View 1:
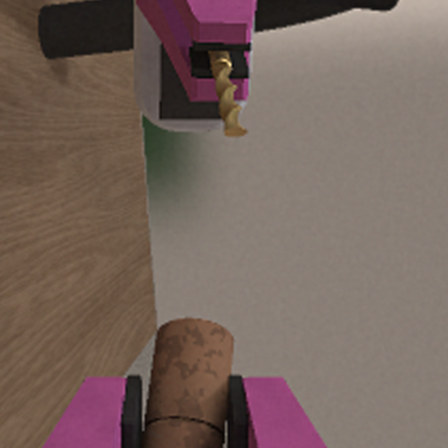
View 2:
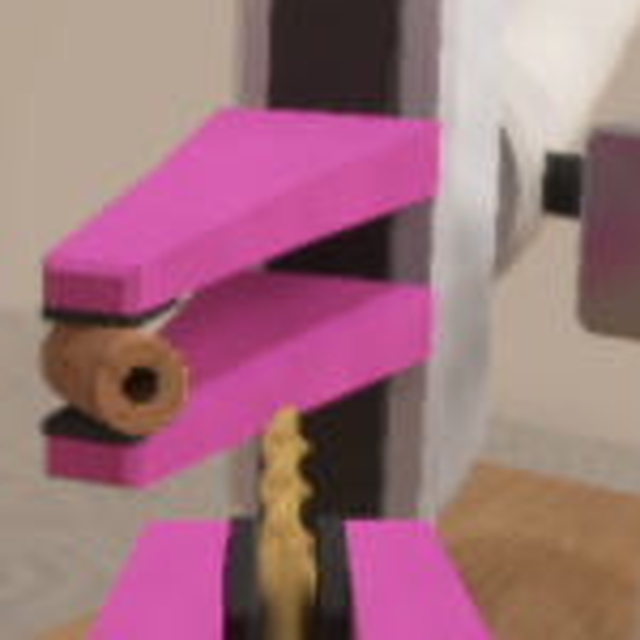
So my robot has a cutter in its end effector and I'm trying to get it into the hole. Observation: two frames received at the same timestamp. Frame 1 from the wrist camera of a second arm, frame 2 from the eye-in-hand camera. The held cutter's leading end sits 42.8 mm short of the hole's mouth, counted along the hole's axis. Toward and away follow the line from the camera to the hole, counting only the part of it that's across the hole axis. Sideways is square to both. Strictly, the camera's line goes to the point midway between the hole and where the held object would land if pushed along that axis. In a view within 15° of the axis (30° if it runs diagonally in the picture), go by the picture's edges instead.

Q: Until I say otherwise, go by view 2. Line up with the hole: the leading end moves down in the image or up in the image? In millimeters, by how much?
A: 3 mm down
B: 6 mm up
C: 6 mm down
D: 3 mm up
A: A
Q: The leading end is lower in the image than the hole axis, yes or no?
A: no
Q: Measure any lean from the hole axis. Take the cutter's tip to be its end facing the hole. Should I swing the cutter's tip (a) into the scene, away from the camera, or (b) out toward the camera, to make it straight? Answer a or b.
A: b
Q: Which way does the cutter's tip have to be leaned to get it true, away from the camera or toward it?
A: Toward
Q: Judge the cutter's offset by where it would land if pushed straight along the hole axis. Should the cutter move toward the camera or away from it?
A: away
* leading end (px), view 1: (235, 132)
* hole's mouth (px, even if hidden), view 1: (195, 336)
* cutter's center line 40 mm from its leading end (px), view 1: (219, 59)
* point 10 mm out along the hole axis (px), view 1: (201, 282)
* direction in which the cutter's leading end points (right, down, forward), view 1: [0.04, 0.53, -0.85]
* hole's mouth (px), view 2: (141, 386)
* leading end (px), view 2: (285, 426)
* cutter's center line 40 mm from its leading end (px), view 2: (286, 602)
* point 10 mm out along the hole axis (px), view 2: (169, 400)
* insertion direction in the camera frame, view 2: [-0.43, -0.07, 0.90]
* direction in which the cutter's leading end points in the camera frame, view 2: [-0.03, -0.22, 0.98]
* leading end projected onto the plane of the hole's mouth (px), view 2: (141, 361)
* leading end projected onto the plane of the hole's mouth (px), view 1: (215, 337)
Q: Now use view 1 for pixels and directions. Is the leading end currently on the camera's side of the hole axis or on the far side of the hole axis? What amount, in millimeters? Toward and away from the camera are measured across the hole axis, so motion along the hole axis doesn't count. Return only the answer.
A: 0 mm
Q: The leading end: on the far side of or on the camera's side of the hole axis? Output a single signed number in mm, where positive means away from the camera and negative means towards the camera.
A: 0
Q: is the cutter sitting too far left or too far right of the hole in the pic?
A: too far right
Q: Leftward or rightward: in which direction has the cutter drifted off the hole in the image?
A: Rightward
